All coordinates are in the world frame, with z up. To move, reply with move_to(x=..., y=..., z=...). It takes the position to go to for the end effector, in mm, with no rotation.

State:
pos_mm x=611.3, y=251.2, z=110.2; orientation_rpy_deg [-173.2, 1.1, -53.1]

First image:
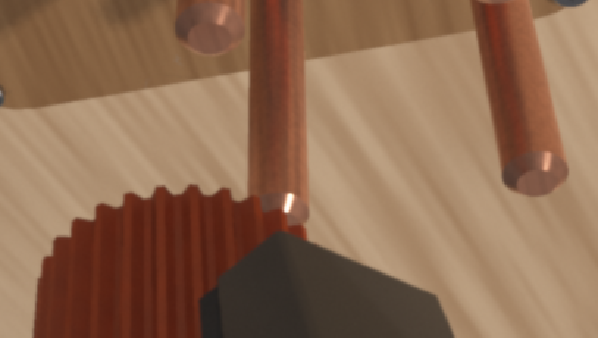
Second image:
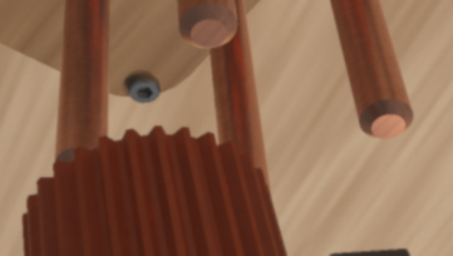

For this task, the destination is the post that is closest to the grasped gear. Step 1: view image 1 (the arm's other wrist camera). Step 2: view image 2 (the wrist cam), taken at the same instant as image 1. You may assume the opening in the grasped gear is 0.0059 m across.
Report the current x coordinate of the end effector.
611.3

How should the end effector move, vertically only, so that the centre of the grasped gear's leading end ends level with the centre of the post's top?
move_to(x=611.3, y=251.2, z=92.0)

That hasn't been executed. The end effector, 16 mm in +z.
move_to(x=611.3, y=251.2, z=126.2)
